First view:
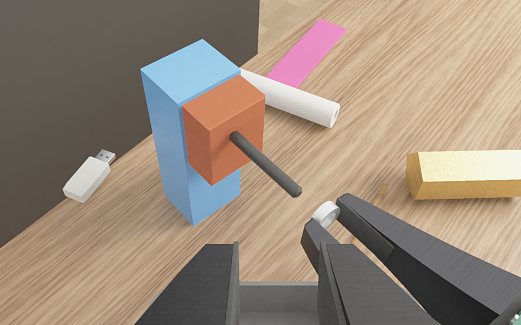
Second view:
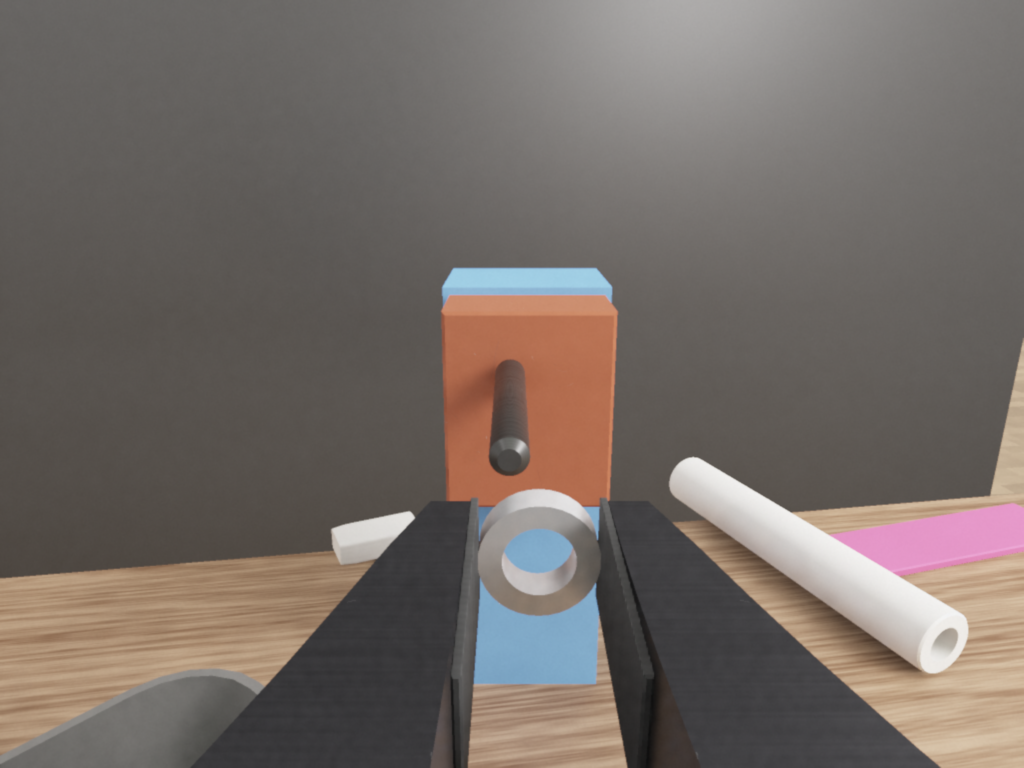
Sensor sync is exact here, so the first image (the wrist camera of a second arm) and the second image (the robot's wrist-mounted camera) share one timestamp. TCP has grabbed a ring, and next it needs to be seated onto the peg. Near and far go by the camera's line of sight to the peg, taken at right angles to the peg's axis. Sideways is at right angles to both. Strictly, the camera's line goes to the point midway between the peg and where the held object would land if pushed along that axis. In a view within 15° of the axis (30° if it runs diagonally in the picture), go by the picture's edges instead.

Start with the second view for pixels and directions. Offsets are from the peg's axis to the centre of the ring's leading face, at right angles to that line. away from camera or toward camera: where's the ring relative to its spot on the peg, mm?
away from camera, 9 mm
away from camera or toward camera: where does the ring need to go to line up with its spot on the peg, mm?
toward camera, 9 mm
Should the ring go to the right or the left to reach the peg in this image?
The left
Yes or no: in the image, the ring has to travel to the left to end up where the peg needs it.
Yes
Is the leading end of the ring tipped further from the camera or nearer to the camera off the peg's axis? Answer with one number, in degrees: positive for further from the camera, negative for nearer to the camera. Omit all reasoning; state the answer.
0
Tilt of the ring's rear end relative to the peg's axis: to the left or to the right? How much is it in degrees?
0°
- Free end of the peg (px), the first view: [299, 194]
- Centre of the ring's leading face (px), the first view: [319, 213]
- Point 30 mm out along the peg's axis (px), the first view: [342, 233]
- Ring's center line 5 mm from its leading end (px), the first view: [326, 220]
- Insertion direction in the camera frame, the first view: [-0.66, -0.60, 0.45]
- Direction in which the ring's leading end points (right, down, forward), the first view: [-0.66, -0.60, 0.45]
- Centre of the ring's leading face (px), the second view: [537, 542]
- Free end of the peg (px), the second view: [509, 460]
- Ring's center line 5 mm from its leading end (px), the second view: [539, 559]
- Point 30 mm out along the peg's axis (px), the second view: [508, 554]
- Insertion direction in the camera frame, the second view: [0.00, -0.29, 0.96]
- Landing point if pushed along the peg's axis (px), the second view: [535, 506]
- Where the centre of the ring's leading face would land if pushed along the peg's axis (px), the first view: [303, 199]
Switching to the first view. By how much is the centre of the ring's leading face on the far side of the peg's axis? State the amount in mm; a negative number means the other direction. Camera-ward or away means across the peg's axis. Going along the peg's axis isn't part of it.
9
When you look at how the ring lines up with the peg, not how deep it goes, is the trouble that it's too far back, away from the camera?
Yes
